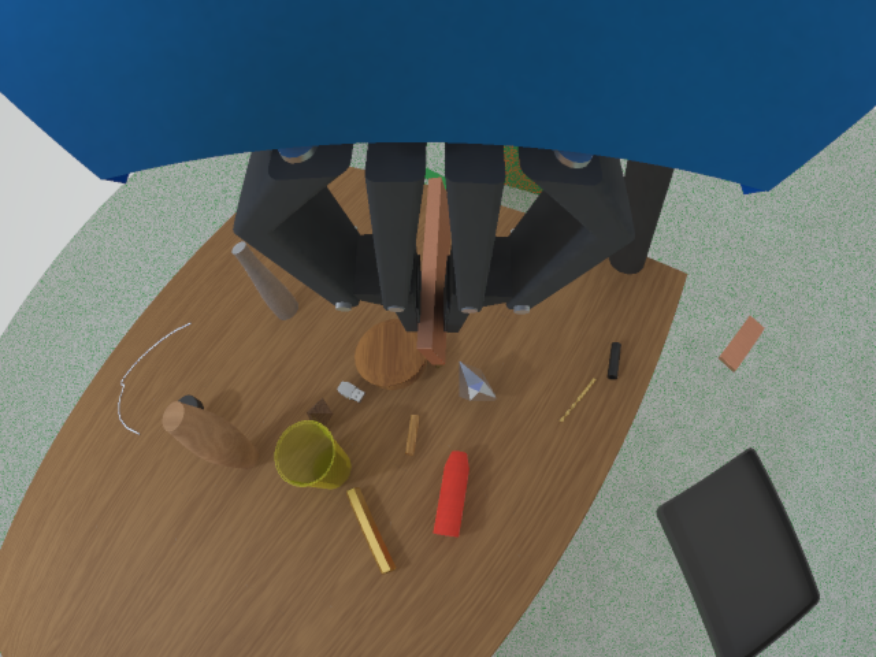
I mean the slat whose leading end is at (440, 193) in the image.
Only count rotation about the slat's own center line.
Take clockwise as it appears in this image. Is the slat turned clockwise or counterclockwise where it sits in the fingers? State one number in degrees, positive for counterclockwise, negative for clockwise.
+13.2

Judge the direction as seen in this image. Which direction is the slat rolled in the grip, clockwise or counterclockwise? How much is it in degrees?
counterclockwise, 13.2 degrees

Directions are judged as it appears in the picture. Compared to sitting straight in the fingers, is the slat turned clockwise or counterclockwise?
counterclockwise
